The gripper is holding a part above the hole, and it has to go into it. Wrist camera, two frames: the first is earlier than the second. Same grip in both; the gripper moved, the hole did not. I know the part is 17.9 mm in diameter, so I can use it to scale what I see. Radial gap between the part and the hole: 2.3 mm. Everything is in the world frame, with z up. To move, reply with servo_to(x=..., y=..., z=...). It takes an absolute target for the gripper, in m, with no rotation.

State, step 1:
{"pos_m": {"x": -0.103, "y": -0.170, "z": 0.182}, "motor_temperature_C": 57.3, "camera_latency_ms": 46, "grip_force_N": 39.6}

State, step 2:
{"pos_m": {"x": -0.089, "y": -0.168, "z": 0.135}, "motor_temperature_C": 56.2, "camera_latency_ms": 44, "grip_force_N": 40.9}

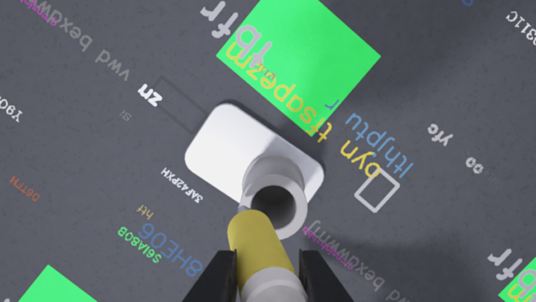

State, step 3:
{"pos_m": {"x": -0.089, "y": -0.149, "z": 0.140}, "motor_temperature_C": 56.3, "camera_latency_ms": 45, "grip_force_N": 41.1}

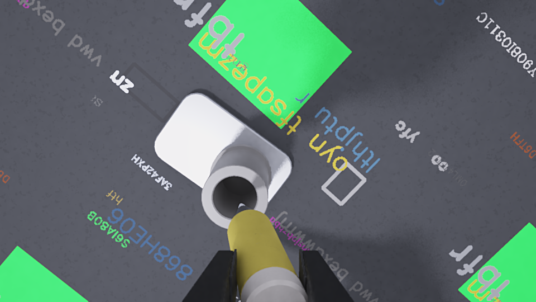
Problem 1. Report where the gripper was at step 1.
{"x": -0.103, "y": -0.170, "z": 0.182}
